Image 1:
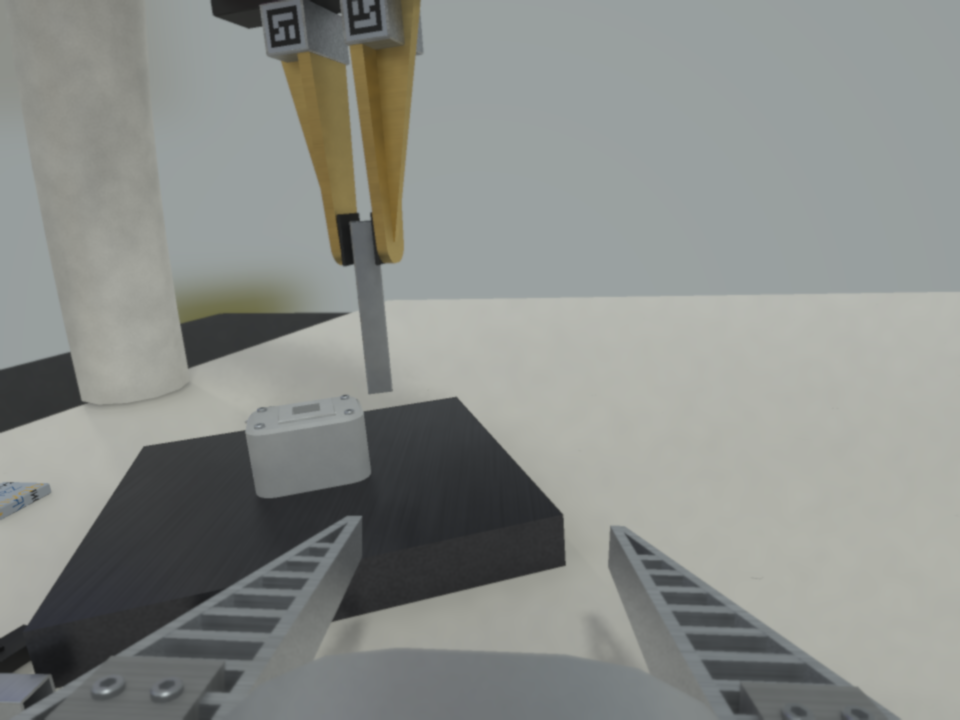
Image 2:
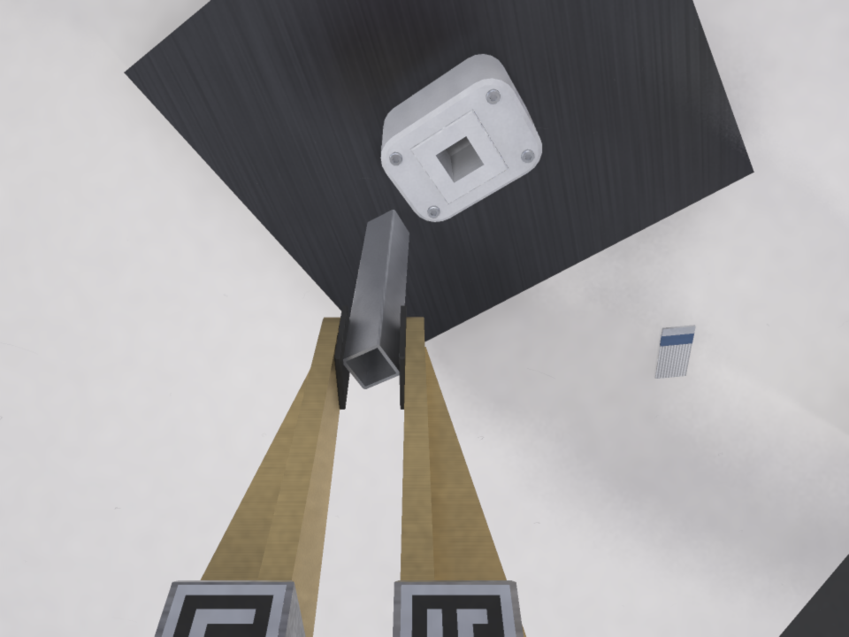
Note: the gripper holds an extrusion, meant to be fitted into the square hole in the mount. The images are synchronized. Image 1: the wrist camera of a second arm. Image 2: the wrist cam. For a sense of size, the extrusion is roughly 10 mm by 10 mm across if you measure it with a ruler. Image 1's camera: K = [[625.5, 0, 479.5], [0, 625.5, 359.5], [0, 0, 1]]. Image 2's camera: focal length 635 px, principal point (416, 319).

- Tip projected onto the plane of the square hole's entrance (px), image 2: (388, 226)
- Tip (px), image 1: (379, 389)
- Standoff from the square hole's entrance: 1.6 mm
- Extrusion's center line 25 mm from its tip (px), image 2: (383, 269)

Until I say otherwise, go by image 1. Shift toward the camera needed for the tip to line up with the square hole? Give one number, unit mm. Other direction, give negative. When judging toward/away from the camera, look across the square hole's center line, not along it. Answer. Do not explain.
7.5

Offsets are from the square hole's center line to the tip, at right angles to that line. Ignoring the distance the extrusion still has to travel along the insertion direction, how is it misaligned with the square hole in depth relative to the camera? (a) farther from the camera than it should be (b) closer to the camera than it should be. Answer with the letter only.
a

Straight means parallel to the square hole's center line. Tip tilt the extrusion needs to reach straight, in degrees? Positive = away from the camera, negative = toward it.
-3°

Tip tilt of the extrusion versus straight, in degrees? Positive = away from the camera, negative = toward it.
+3°
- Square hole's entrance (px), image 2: (460, 160)
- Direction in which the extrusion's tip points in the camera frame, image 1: [0.05, 0.96, 0.28]
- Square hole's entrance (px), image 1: (306, 408)
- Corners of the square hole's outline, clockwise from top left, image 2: (435, 155), (466, 136), (484, 164), (454, 182)
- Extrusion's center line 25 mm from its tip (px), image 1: (373, 330)

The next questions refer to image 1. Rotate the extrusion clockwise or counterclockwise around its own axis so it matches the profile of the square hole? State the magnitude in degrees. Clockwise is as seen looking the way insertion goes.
4° counterclockwise

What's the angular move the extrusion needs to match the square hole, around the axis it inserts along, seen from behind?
4 degrees counterclockwise
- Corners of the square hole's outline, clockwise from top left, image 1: (292, 407), (319, 402), (320, 410), (292, 414)
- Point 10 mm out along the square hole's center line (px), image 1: (302, 384)

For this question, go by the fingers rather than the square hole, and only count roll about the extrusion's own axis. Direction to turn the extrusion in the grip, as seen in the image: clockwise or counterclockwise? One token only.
clockwise

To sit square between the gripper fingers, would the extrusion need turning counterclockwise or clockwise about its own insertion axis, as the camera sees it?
Clockwise
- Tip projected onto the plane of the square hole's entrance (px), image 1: (380, 392)

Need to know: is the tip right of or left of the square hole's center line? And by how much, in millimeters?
29.8 mm right

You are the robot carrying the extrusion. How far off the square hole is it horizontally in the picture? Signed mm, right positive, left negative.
+29.8 mm
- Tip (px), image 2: (388, 228)

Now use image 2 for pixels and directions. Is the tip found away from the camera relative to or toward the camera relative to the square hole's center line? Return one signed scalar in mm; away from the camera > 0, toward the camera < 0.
20.7

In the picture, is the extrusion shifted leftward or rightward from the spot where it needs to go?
It's shifted leftward.

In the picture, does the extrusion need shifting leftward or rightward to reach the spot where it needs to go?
It needs shifting rightward.

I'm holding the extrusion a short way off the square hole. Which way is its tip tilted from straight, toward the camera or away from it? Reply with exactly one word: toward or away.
away
